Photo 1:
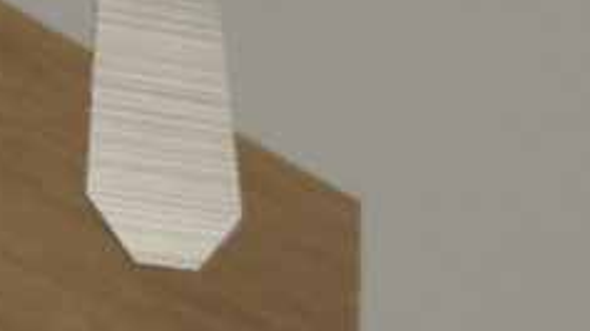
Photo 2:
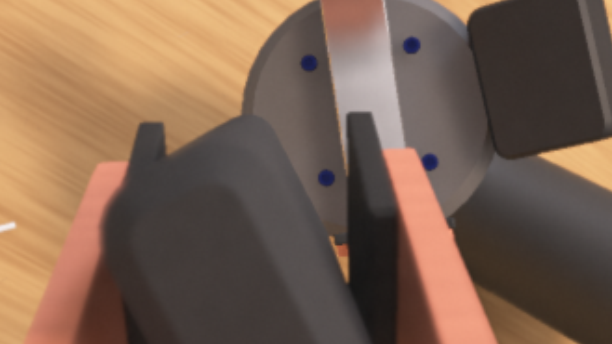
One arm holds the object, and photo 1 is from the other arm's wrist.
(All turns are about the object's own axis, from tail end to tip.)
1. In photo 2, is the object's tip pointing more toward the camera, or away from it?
away
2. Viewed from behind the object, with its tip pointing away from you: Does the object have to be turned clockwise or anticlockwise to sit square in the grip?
clockwise
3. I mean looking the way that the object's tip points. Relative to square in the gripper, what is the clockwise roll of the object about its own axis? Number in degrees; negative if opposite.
-25
